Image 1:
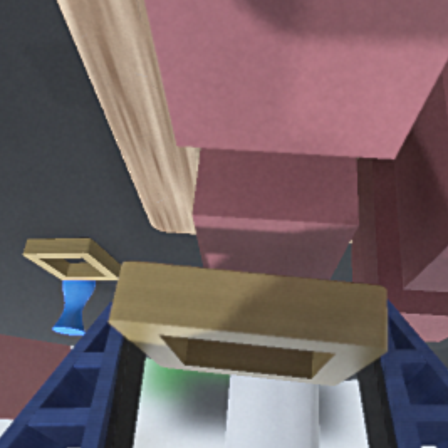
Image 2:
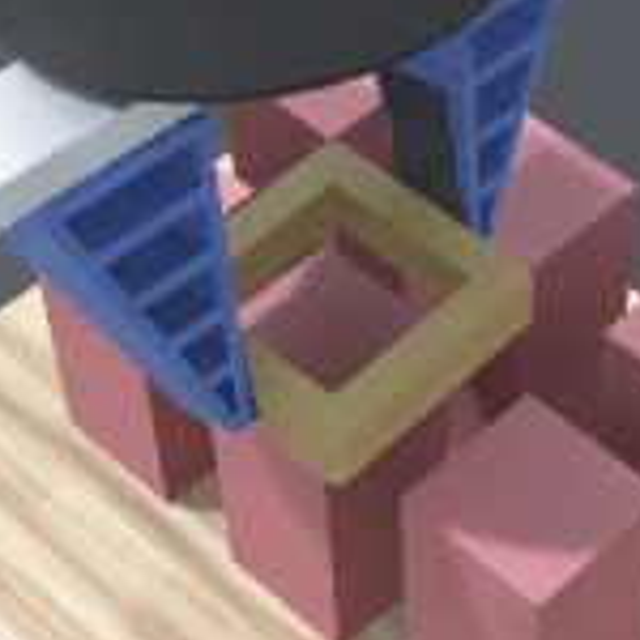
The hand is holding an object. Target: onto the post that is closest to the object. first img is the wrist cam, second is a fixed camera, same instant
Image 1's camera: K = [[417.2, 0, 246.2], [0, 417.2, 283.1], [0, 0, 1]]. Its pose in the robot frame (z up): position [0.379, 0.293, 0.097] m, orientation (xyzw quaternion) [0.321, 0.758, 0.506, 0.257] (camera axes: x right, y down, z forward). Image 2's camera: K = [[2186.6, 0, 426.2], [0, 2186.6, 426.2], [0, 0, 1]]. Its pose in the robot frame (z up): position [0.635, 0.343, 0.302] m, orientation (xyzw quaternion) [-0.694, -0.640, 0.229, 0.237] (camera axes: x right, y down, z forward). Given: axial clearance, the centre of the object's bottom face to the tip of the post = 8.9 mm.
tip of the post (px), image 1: (270, 255)
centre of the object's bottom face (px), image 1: (252, 311)
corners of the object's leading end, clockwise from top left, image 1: (118, 258), (390, 285), (336, 345), (168, 327)
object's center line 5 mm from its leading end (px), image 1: (249, 337)
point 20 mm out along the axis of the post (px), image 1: (264, 366)
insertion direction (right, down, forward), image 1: [0.06, -0.93, 0.36]
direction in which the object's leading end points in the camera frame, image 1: [0.11, -0.93, 0.35]
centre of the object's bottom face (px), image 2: (337, 327)
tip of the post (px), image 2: (323, 335)
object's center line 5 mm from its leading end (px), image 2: (334, 304)
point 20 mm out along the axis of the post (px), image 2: (315, 239)
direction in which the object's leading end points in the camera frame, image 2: [0.04, 0.60, 0.80]
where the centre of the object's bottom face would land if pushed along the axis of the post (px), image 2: (340, 368)
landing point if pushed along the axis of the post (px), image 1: (254, 267)

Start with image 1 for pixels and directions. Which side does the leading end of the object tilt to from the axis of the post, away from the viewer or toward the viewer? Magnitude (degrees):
0°

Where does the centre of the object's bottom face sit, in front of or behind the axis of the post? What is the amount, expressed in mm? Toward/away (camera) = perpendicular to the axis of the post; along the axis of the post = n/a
6.2 mm behind

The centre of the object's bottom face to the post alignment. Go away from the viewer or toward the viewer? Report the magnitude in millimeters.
6.2 mm toward

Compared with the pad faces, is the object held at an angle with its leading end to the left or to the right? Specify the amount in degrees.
7° right

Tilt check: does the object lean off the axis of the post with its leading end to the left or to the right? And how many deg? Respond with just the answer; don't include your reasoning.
3° right

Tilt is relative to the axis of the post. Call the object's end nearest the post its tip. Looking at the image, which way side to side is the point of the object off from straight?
Right
